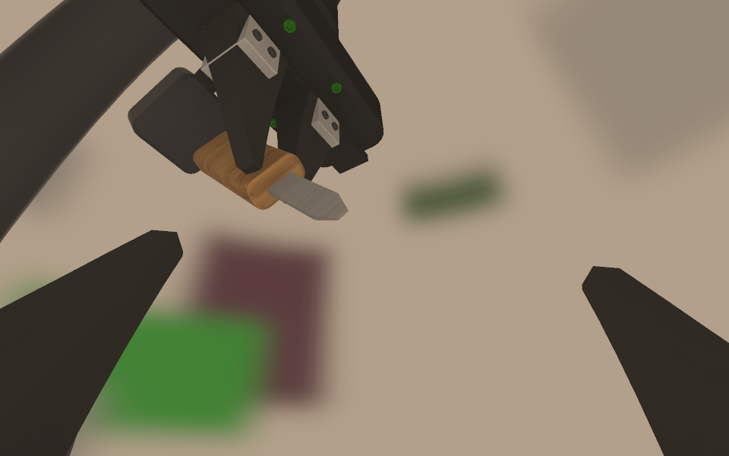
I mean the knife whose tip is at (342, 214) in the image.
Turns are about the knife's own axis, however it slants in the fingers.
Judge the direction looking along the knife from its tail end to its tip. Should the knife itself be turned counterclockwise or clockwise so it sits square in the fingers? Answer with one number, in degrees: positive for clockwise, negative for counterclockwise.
17
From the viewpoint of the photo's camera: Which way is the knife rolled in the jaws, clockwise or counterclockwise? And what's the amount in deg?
17° clockwise
